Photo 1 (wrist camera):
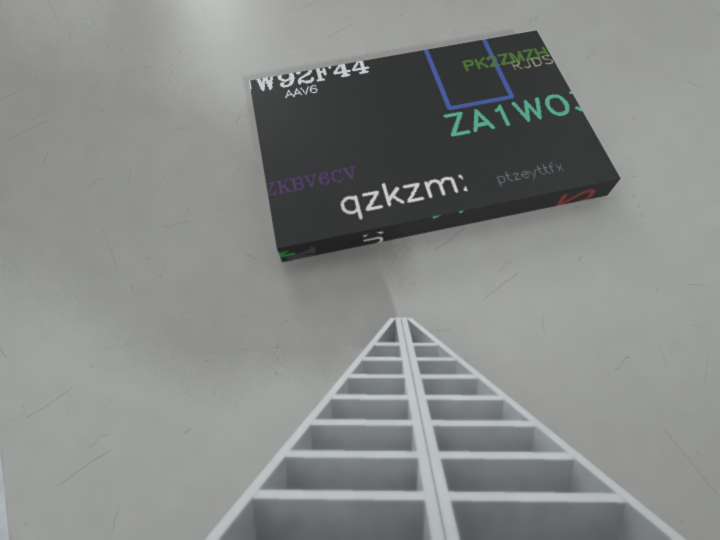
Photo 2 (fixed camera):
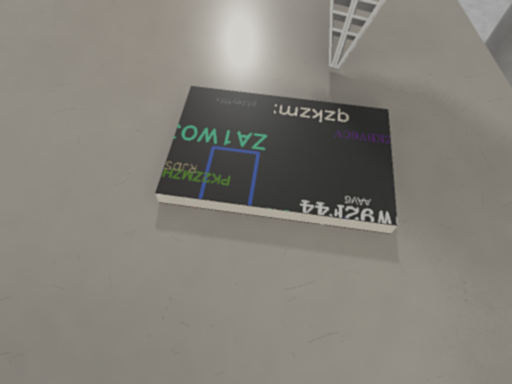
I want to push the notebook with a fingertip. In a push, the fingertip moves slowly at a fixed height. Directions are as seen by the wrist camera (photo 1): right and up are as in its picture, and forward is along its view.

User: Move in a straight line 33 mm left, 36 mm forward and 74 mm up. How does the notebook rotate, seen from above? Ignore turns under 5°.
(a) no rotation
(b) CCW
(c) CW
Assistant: c

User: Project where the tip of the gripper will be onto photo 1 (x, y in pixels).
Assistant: (313, 145)

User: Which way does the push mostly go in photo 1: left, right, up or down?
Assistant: up

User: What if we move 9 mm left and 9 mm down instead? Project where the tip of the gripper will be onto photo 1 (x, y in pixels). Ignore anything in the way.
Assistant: (373, 363)

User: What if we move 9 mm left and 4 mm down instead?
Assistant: (372, 350)
